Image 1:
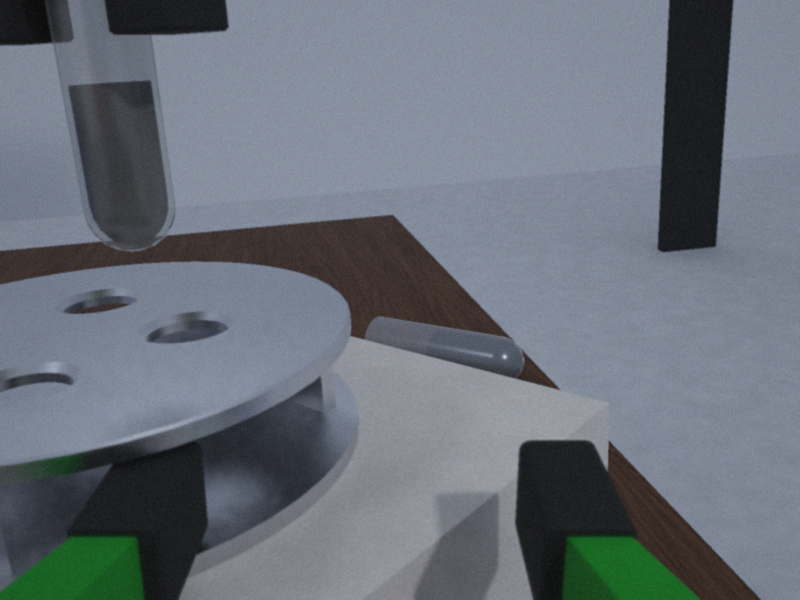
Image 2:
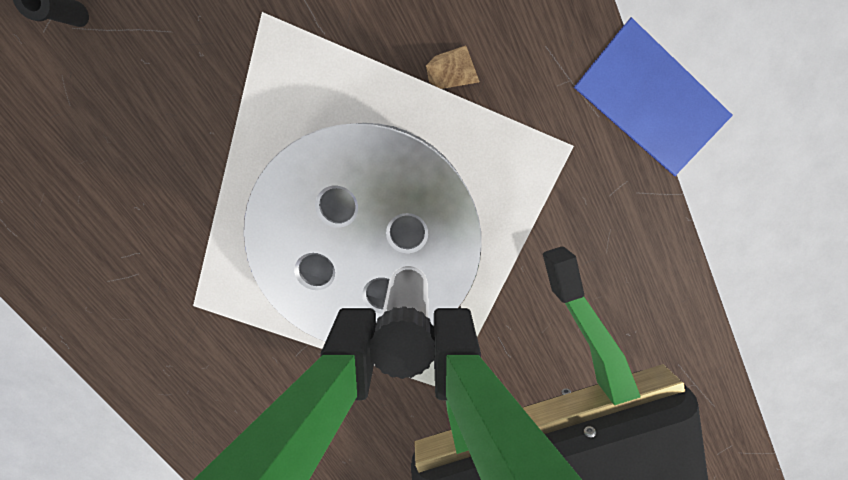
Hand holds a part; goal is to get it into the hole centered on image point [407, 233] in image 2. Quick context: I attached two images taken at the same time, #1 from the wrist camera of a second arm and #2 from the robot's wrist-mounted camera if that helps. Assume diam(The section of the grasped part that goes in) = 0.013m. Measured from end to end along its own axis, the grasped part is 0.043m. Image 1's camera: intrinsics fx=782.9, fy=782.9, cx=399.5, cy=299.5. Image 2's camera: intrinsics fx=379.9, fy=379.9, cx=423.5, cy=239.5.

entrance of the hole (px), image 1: [186, 326]
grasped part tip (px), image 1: [136, 249]
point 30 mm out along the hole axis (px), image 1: [160, 147]
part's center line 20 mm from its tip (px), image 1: [114, 112]
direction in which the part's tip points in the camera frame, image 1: [0.05, 0.95, 0.30]
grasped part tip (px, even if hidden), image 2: [409, 277]
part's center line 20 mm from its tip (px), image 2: [406, 304]
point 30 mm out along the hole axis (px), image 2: [403, 262]
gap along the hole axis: 16.3 mm
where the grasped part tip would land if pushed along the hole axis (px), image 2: [410, 260]
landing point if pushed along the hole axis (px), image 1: [153, 350]

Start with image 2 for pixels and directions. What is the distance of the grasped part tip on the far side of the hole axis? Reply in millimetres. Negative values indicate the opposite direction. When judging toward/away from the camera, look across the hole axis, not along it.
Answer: 10.8

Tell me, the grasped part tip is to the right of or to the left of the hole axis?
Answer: right

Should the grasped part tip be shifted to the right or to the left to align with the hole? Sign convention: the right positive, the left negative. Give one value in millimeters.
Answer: -2.5

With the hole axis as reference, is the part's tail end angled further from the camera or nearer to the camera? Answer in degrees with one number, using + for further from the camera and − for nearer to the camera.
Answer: 0.0

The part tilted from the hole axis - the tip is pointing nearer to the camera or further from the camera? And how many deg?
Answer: 0.0°
